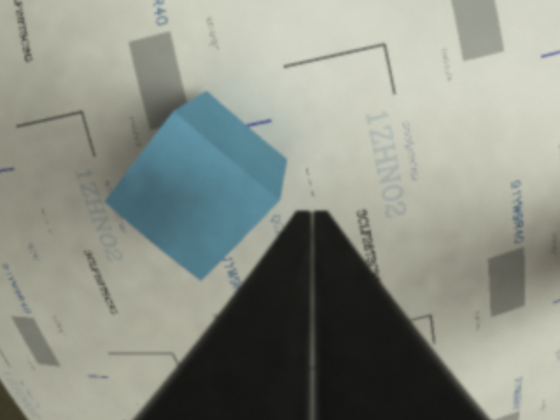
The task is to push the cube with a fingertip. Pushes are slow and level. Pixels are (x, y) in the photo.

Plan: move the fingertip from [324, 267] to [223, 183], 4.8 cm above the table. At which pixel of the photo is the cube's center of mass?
[202, 180]

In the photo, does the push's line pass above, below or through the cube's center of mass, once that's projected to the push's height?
Above it

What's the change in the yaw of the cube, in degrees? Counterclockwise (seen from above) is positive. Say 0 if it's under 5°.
28
